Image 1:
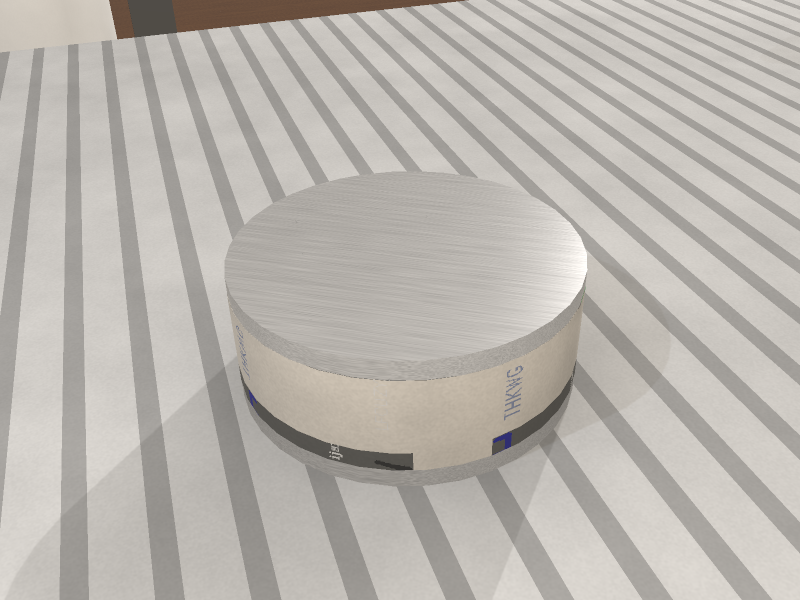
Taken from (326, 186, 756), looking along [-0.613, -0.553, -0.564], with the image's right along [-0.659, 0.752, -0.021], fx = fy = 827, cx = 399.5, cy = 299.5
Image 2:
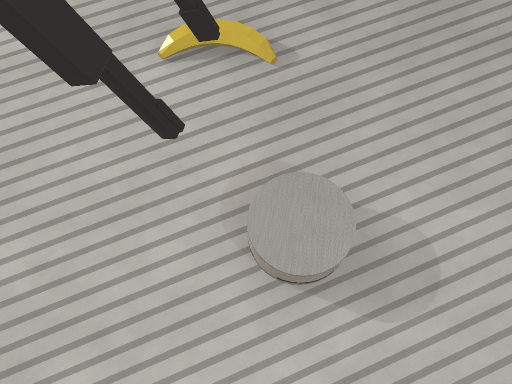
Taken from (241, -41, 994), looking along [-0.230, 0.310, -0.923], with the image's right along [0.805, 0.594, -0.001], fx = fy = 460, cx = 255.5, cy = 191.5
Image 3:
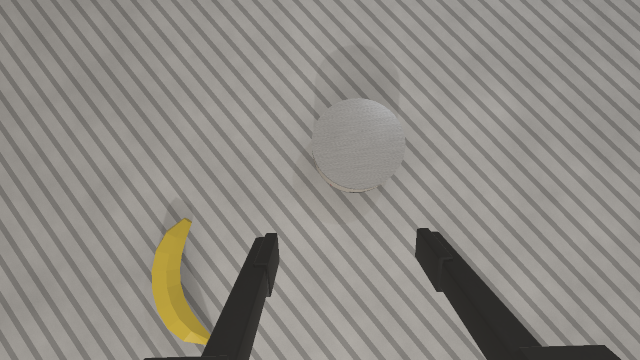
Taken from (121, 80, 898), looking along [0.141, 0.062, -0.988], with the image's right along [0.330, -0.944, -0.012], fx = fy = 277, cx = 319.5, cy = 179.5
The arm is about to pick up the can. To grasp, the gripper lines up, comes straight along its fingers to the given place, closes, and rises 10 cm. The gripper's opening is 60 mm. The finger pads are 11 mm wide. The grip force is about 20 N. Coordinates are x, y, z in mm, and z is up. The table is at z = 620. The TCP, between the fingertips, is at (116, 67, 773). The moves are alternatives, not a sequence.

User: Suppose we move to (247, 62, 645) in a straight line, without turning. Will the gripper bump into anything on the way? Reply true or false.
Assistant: true

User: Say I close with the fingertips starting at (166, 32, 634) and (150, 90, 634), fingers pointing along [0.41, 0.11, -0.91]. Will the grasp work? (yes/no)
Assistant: no

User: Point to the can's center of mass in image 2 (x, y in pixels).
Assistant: (299, 228)

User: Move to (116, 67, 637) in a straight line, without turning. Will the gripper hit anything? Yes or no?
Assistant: No

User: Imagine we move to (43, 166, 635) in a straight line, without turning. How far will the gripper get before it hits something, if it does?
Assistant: About 174 mm
